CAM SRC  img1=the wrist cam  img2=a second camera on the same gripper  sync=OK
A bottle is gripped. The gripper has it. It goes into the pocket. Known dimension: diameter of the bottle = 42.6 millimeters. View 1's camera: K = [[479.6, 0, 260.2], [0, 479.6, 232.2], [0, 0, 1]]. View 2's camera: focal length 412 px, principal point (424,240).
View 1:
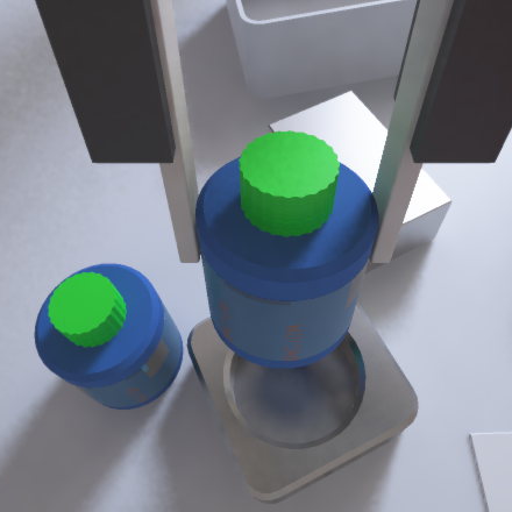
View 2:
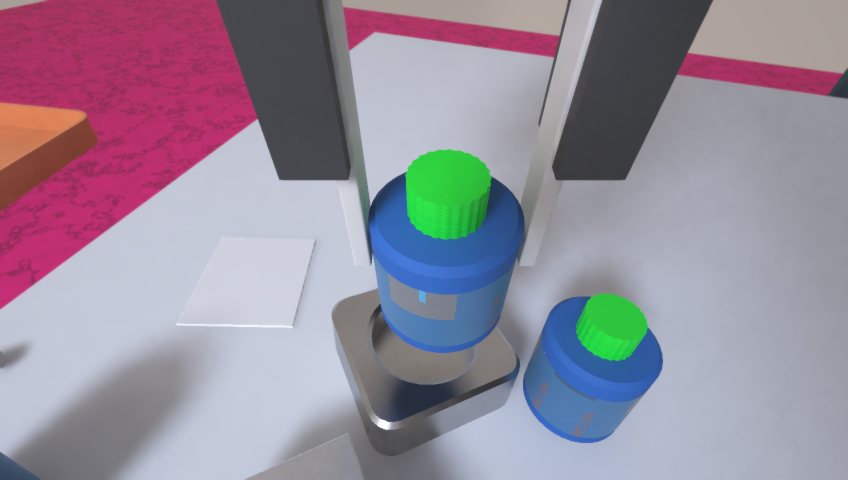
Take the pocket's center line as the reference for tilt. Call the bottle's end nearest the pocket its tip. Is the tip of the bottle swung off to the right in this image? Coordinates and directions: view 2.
Yes.

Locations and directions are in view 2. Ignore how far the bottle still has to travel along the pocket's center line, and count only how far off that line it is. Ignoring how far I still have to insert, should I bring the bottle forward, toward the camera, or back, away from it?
I should bring it back.

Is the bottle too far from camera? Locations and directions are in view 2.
No

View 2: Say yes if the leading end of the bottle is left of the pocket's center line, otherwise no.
No

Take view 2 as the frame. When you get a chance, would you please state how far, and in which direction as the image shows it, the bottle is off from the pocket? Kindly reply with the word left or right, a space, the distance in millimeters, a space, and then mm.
right 4.6 mm

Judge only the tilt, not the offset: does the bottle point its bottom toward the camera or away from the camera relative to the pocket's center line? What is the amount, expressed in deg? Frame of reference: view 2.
Away, 9 deg

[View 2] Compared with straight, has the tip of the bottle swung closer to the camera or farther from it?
farther

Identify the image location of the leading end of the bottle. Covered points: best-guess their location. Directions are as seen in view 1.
(280,304)

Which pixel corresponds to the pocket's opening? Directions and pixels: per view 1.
(293,372)

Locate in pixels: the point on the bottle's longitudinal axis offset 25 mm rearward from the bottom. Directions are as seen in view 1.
(283,254)

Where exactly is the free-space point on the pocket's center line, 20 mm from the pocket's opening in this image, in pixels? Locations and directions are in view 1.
(293,354)

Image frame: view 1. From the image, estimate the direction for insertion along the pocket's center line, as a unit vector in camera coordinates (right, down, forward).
[0.06, 0.53, 0.85]

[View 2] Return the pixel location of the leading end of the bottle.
(441,298)

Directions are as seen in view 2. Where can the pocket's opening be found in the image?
(425,331)

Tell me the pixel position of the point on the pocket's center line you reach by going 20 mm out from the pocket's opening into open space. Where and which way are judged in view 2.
(428,300)

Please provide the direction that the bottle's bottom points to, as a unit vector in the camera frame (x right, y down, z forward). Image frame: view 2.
[0.00, 0.65, 0.76]

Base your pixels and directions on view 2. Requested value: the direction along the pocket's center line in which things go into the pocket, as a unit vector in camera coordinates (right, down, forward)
[-0.06, 0.75, 0.66]

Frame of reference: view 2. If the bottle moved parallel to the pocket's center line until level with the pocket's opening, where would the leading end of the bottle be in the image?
(433,353)

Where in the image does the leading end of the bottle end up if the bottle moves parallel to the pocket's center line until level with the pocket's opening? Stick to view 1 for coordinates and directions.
(283,342)
